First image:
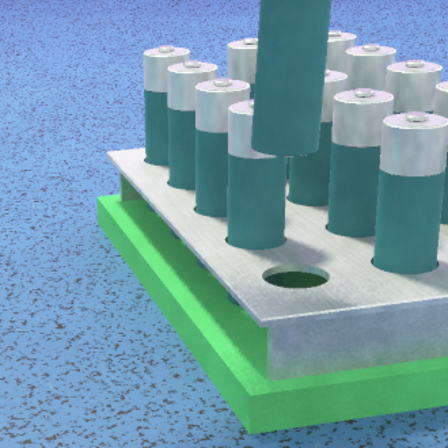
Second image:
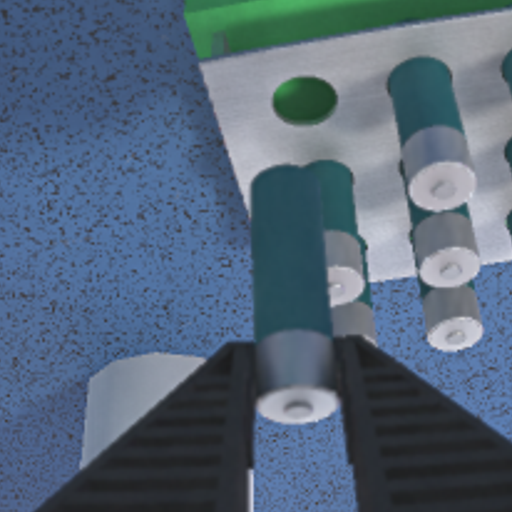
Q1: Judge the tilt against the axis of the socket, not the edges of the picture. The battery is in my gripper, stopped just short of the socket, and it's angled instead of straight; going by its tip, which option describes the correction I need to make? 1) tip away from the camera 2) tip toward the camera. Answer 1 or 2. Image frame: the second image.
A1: 1
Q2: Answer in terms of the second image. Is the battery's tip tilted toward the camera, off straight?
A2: Yes.
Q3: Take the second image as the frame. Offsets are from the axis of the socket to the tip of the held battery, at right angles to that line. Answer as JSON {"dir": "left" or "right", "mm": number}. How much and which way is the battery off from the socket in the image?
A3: {"dir": "left", "mm": 5.6}
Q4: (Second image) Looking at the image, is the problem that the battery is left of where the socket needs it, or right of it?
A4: It's left of it.
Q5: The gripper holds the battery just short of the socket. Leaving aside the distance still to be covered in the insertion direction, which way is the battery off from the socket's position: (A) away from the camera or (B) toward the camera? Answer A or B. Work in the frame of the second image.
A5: B
